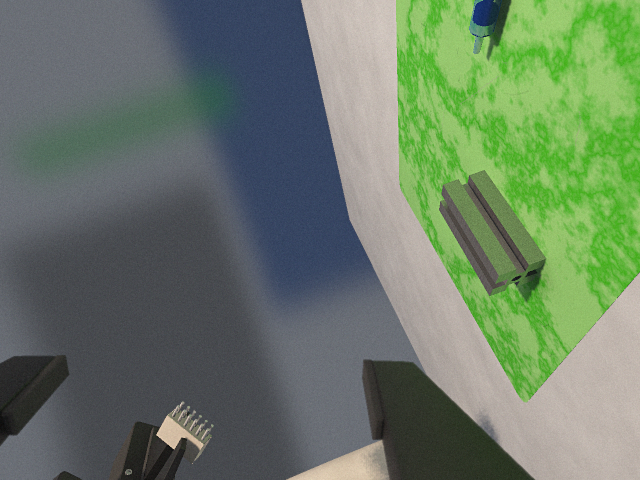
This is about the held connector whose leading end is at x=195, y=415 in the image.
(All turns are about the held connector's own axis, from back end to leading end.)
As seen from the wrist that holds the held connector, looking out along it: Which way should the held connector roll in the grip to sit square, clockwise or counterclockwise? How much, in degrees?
31 deg clockwise
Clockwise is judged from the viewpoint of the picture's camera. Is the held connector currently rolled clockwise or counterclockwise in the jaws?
clockwise
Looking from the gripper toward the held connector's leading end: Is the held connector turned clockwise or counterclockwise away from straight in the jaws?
counterclockwise
